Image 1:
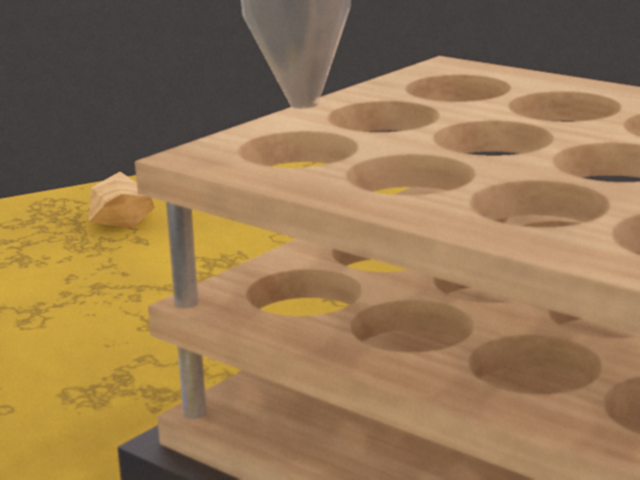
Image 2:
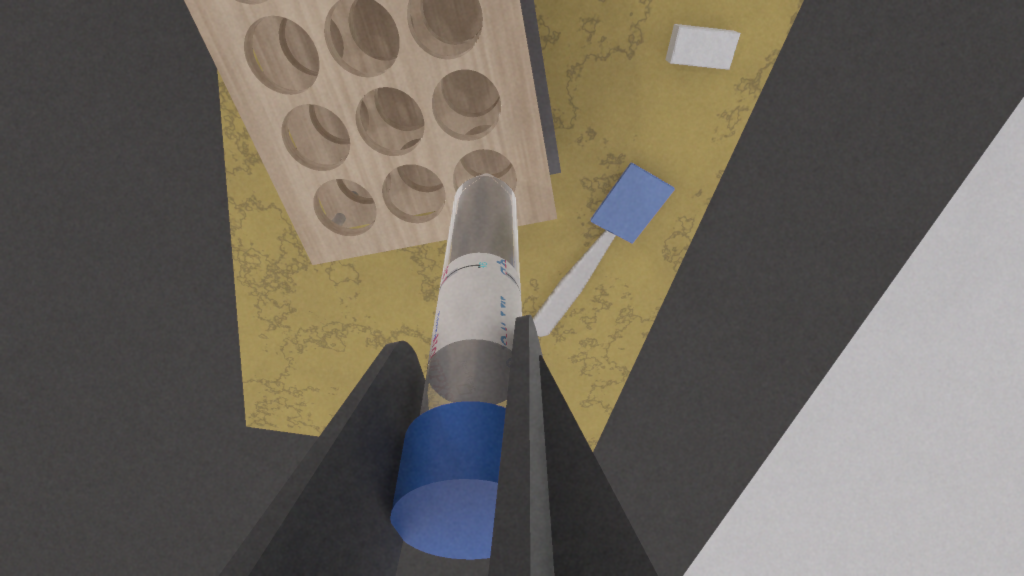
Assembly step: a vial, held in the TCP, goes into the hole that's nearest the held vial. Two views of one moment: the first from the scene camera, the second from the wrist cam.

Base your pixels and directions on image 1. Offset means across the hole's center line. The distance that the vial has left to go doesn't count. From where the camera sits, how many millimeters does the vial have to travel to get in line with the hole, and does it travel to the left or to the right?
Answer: 1.6 mm, to the left
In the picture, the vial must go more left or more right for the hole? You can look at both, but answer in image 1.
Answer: More left
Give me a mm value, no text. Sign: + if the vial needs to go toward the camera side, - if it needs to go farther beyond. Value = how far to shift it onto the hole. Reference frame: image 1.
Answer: -3.9
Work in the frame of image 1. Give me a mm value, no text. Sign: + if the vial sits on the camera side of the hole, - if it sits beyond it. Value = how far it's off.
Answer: 3.9
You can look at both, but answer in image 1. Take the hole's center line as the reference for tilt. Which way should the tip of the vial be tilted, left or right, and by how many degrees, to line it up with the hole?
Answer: Left, 3 degrees
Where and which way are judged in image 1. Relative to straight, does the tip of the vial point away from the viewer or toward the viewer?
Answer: toward
